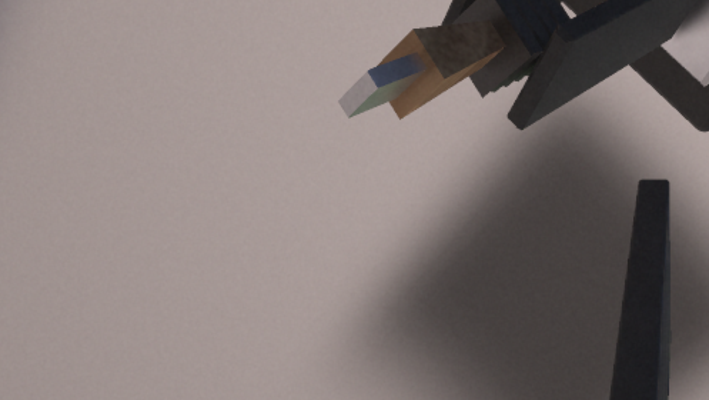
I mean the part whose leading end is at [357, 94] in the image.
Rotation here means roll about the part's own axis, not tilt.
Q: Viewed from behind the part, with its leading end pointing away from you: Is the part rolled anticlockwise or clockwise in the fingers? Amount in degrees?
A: 15° anticlockwise
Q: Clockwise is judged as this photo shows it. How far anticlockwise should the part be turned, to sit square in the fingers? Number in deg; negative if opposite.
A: 15
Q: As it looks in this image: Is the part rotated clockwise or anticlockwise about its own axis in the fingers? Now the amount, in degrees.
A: 15° clockwise
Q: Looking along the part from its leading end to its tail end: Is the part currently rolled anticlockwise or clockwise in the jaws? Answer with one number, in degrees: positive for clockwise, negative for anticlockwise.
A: 15
